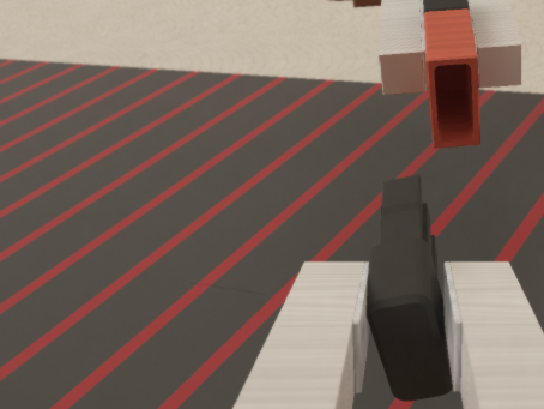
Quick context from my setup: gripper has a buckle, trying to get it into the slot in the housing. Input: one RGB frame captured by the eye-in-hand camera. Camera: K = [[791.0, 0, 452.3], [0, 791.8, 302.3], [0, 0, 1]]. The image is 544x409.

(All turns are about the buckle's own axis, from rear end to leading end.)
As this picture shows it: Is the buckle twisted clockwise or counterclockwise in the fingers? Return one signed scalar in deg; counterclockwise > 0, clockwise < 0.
13

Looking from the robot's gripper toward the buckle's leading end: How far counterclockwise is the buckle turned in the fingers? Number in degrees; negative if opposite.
13
